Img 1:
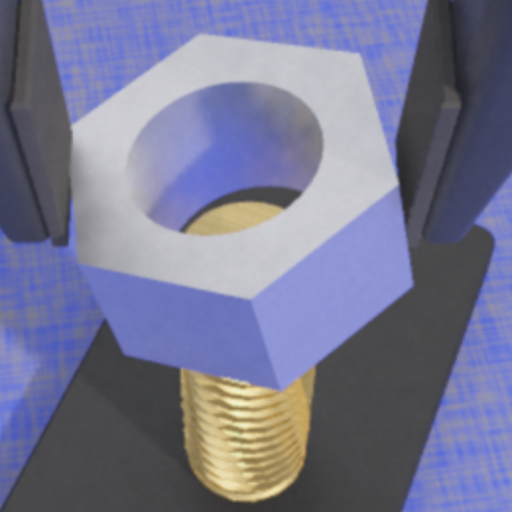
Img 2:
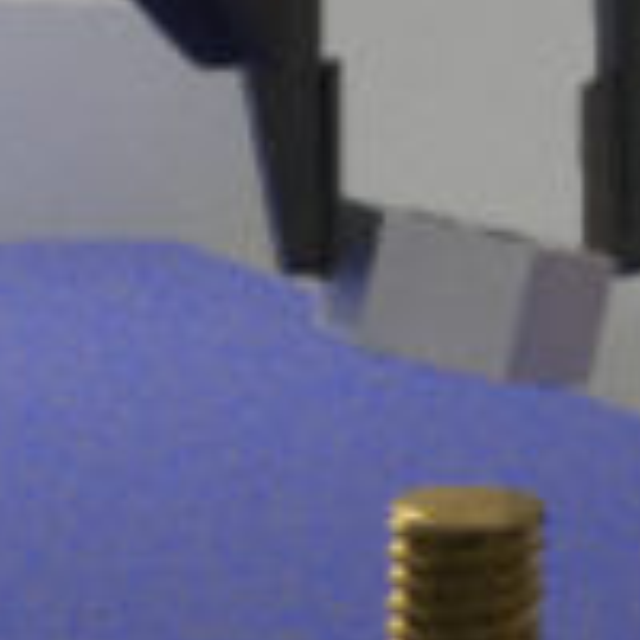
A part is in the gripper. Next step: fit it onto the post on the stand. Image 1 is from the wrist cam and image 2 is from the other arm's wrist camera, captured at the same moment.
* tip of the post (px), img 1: (249, 257)
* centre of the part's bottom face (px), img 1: (254, 256)
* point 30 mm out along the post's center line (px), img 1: (251, 122)
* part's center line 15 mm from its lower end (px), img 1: (232, 184)
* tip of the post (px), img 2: (469, 501)
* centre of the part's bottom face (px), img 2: (448, 355)
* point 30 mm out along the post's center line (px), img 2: (474, 301)
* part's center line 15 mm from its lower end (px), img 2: (470, 261)
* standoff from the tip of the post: 20 mm
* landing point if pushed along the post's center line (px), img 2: (445, 480)
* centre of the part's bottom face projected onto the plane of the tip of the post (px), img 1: (252, 336)
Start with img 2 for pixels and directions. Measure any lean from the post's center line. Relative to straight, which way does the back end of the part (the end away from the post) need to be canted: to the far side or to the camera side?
Camera side
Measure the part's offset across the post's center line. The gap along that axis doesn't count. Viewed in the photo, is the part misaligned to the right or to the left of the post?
Left
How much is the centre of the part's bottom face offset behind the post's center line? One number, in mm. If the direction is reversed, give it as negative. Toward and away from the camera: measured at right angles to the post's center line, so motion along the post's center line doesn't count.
14
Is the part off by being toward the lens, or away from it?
Away from the lens, 14 mm.
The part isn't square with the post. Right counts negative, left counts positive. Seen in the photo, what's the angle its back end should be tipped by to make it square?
11°
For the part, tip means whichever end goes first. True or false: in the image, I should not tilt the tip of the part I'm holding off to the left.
True
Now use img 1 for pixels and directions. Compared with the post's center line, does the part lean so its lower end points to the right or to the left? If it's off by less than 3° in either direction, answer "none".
right
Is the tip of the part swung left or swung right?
It's swung right.
